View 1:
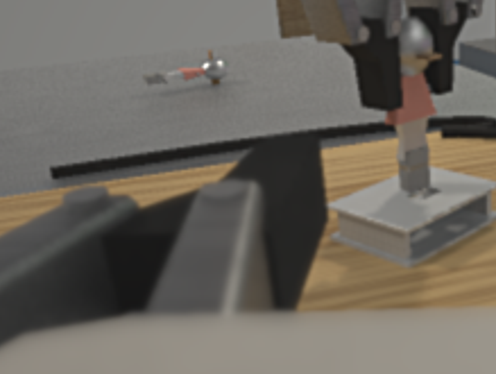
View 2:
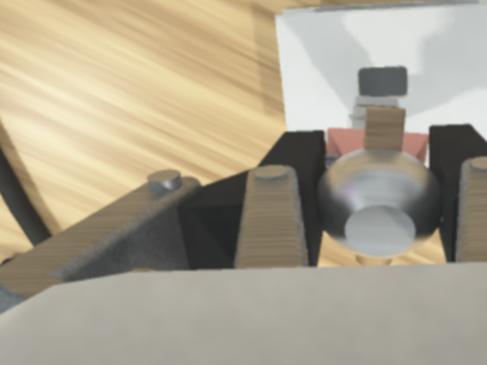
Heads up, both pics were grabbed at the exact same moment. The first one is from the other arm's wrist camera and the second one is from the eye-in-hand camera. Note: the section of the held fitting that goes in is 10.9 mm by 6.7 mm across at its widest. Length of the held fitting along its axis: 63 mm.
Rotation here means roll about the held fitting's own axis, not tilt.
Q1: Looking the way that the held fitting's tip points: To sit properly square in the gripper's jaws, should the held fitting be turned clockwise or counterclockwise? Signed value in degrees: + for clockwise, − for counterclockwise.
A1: -6

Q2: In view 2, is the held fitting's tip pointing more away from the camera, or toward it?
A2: away

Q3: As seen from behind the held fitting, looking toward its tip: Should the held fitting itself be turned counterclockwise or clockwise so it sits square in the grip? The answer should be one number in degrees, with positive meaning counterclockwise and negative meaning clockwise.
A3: 6
